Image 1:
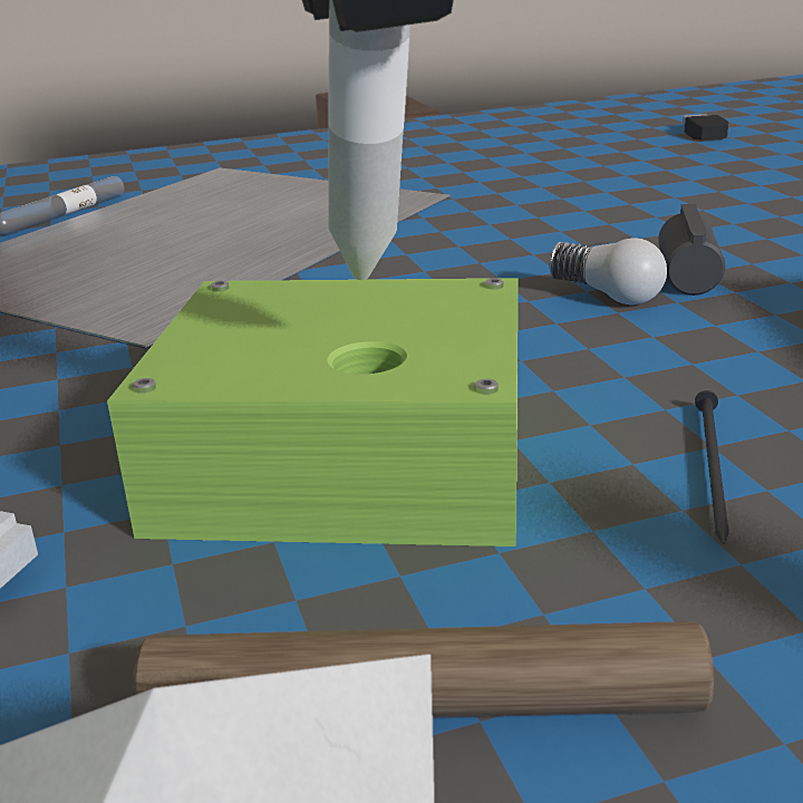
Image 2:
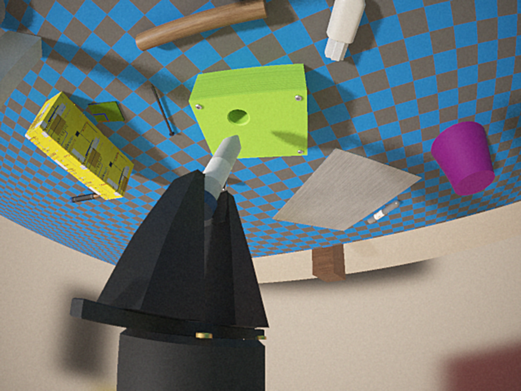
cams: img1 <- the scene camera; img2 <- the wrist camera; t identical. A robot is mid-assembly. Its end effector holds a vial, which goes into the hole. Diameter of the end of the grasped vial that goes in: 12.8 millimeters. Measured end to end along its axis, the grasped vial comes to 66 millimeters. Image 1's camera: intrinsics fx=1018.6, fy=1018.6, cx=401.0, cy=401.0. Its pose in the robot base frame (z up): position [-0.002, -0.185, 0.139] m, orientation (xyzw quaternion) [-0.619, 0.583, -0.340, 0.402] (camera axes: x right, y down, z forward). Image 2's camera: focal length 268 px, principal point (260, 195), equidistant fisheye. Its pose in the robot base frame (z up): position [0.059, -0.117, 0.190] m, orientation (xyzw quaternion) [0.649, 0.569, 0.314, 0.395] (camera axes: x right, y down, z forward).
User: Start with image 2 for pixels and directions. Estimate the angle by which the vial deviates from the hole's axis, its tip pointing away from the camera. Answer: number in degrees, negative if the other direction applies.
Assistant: +15

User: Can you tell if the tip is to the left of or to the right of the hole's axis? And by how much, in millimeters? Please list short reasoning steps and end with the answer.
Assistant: Tip at (236, 136), hole at (238, 117)
Gap along the axis ≈ 17.2 mm
Pushed straight in, it lands at (239, 118)
Its miss has a component of 0.6 px to the right
Scale that way ≈ 1.45 px/mm
Offset = 0.6 / 1.45 = 0.4 mm
Final answer: right, 0.4 mm
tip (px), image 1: (360, 275)
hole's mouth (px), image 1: (367, 357)
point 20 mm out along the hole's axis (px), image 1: (360, 262)
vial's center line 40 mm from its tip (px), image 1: (367, 84)
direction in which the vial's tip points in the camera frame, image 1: [-0.06, 0.71, 0.71]
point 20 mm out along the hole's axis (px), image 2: (235, 139)
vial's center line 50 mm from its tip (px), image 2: (209, 186)
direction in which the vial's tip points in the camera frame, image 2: [0.21, -0.68, 0.71]
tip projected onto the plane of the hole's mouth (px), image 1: (366, 355)

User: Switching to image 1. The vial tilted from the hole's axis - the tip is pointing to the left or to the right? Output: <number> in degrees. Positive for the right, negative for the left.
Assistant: -5

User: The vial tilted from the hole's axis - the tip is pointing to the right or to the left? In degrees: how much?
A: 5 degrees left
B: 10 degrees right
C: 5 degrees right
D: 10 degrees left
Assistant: A
